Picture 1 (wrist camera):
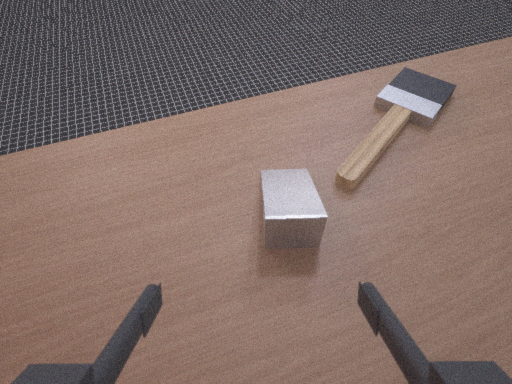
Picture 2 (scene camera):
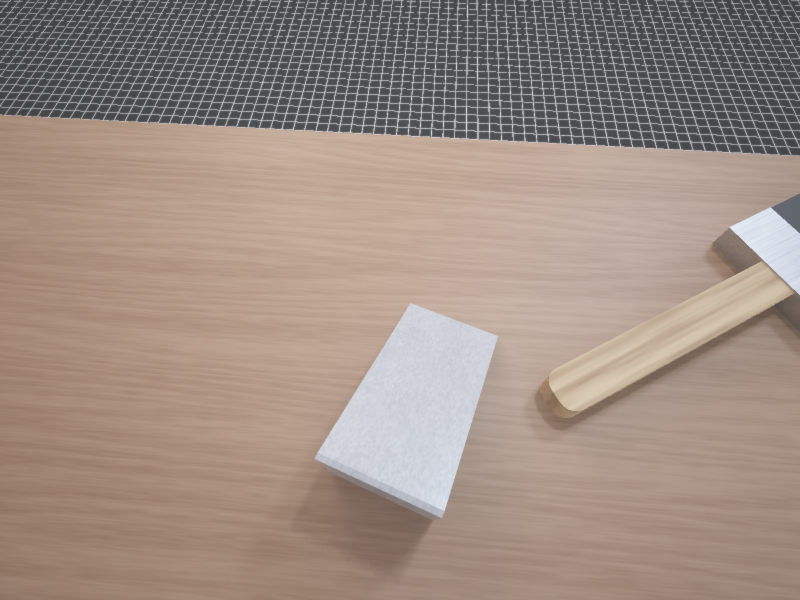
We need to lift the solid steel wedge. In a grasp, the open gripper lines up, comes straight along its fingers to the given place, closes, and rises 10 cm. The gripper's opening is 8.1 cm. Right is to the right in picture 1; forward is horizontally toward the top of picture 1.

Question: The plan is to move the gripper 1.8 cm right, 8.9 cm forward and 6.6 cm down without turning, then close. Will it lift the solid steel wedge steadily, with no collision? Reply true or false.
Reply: true

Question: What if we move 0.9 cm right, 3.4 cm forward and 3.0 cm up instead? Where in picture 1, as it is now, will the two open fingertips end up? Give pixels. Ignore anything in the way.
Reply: (180, 185) and (380, 183)

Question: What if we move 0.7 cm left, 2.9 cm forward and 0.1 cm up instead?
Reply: (156, 233) and (331, 231)

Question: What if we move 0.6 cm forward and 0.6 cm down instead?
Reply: (167, 285) and (352, 284)

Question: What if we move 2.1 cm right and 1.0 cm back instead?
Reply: (211, 318) and (417, 316)

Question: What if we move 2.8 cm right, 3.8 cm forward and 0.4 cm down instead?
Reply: (233, 222) and (398, 221)

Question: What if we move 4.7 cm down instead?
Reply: (182, 328) and (337, 327)

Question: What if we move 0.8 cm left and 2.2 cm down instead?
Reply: (155, 312) and (330, 310)

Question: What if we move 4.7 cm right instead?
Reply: (275, 293) and (472, 291)
